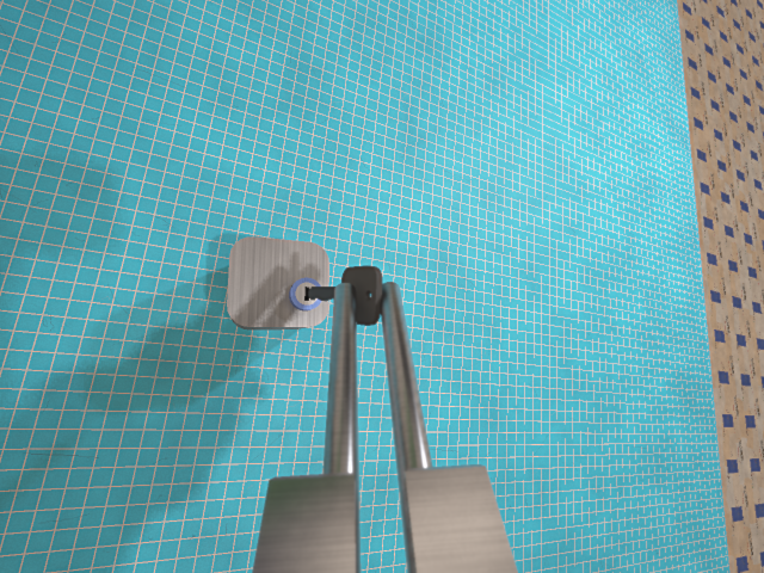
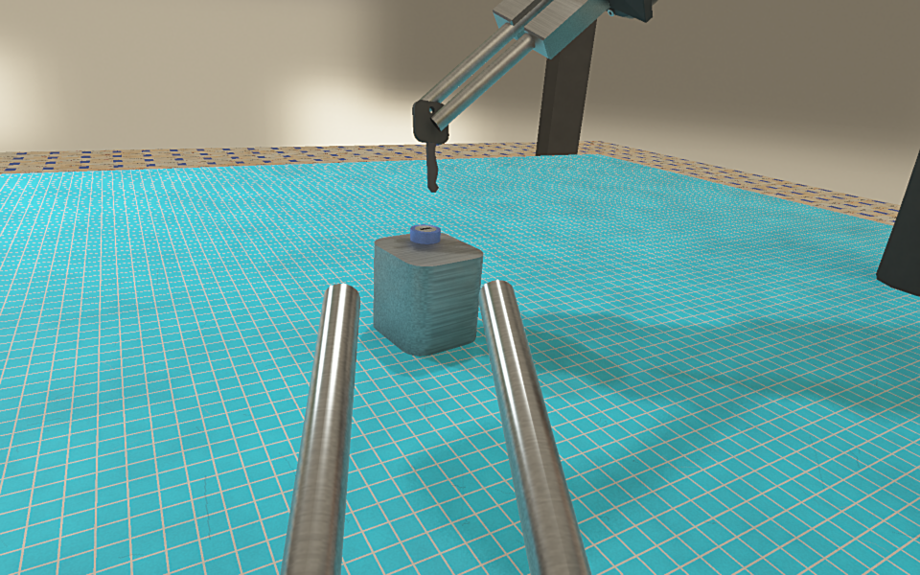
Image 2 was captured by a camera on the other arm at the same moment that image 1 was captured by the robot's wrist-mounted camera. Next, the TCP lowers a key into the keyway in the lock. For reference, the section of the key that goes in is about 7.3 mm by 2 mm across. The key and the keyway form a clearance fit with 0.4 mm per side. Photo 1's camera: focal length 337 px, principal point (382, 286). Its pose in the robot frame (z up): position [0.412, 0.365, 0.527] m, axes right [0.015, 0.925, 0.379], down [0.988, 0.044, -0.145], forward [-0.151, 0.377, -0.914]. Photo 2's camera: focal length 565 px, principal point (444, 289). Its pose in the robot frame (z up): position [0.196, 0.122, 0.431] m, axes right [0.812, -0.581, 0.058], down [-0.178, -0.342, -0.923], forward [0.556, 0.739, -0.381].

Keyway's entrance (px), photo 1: (307, 293)
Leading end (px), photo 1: (310, 293)
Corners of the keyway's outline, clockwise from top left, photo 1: (304, 286), (309, 286), (309, 300), (304, 300)
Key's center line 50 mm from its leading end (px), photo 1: (372, 295)
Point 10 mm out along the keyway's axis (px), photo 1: (310, 291)
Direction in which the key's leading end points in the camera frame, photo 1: [-0.66, 0.00, 0.75]
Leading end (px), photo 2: (433, 192)
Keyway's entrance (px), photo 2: (425, 228)
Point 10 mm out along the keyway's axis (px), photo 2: (426, 212)
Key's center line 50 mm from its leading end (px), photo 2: (430, 108)
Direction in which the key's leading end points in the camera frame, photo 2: [0.04, 1.00, 0.04]
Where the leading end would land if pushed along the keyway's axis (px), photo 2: (431, 229)
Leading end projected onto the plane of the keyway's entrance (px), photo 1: (302, 298)
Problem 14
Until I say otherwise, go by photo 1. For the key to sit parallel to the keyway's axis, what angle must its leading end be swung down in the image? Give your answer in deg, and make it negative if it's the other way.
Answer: +7
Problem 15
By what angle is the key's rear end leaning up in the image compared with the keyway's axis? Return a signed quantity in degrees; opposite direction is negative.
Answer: -7
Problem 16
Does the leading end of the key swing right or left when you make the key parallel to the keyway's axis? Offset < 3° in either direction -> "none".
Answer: Right
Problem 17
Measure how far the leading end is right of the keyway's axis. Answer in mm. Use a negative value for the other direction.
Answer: -2
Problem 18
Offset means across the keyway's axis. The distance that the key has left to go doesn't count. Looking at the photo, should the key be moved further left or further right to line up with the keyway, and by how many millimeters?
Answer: Further right, 2 mm
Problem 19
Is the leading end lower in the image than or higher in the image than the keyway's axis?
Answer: Lower
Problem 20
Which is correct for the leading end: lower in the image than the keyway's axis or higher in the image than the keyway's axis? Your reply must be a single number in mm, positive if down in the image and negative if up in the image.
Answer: +3
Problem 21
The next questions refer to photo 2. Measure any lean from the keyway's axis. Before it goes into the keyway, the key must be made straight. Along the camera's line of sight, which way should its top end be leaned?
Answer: Toward the camera
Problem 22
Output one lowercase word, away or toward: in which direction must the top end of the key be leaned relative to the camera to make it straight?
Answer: toward
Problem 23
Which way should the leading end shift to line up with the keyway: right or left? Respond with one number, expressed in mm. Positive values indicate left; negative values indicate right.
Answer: +4
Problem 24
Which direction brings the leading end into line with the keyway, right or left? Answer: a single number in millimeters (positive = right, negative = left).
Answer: -4
